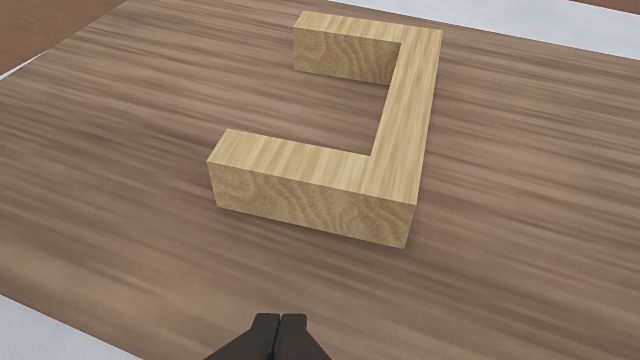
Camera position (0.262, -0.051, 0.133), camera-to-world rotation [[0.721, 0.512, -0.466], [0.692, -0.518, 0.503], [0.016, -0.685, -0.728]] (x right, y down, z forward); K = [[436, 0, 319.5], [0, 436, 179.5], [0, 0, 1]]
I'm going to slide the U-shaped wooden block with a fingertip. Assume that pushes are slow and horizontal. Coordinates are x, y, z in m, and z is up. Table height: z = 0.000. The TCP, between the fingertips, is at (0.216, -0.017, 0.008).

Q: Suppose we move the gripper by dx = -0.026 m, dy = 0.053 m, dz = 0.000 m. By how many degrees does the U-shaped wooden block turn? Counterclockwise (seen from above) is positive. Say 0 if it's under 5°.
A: 0

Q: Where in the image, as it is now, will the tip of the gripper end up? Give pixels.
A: (336, 190)

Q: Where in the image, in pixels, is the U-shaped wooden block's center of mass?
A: (365, 111)

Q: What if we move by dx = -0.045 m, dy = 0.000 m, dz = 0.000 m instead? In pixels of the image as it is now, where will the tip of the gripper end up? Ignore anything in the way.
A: (191, 242)

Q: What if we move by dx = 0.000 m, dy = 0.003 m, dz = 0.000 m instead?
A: (287, 324)
